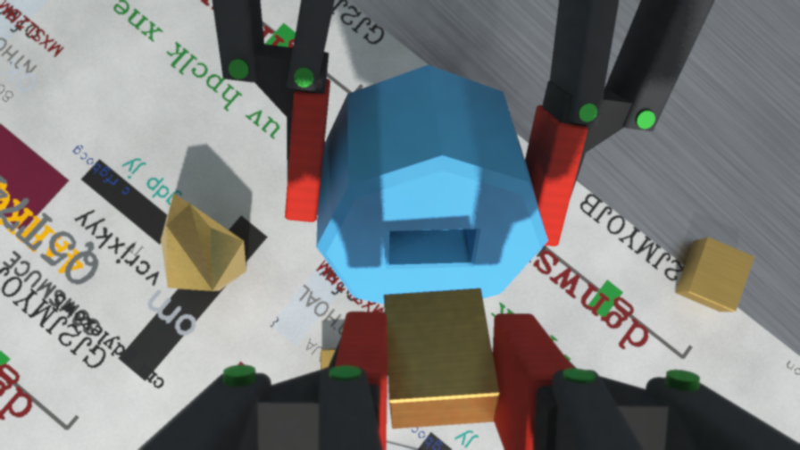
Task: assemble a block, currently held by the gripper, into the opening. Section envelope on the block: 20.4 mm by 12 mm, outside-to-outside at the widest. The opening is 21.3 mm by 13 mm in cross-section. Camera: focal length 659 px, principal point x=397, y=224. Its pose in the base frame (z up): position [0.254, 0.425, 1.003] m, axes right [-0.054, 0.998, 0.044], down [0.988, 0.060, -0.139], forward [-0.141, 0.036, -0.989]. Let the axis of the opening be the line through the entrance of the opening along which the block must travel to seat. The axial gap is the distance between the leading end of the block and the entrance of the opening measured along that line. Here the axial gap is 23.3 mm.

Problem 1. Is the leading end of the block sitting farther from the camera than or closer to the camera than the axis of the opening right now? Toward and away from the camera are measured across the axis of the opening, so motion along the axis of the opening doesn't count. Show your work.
Leading end at x=432, y=306, opening at x=432, y=249
Gap along the axis ≈ 23.3 mm
Pushed straight in, it lands at x=422, y=227
Its miss has a component of 23.5 px closer to the camera
Scale that way ≈ 2.71 px/mm
Offset = 23.5 / 2.71 = 8.7 mm
=> Closer

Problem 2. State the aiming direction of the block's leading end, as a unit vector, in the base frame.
[-0.83, -0.08, -0.55]

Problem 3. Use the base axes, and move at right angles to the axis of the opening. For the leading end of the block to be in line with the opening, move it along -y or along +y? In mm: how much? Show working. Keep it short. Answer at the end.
Move right ≈ 1.6 mm, along [-0.17, 0.98, 0.10]
Move farther from the camera ≈ 8.7 mm, along [0.55, 0.18, -0.81]
y: 1.6 × 0.98 + 8.7 × 0.18 = 3.1 mm
=> +y, 3.1 mm

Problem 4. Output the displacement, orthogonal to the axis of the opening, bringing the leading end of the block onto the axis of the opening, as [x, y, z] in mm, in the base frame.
[4.5, 3.1, -6.9]

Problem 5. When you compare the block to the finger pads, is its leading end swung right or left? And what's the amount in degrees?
Left, 3°

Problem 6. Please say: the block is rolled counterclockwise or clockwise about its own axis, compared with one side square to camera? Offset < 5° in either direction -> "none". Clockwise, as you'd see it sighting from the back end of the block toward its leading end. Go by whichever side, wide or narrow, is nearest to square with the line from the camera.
none

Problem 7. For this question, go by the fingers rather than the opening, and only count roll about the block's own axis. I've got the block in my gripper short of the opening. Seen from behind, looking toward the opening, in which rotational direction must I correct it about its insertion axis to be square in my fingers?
Clockwise

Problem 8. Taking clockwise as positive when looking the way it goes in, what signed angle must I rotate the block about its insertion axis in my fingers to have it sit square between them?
4°

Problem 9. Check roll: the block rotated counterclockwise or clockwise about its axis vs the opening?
Counterclockwise

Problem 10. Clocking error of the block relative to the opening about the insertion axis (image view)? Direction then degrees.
CCW 4 deg

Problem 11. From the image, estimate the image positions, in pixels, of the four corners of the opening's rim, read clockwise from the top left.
x=389, y=233, x=477, y=230, x=471, y=264, x=388, y=267

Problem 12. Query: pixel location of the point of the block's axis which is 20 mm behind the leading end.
x=441, y=391

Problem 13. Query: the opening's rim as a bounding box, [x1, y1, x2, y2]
[388, 230, 477, 267]

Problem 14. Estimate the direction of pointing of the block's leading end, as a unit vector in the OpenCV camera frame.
[-0.06, -0.75, 0.66]

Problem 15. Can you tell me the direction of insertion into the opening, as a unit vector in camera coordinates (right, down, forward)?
[-0.06, -0.73, 0.68]

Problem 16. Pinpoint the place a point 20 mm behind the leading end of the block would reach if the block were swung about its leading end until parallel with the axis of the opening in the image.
x=441, y=390
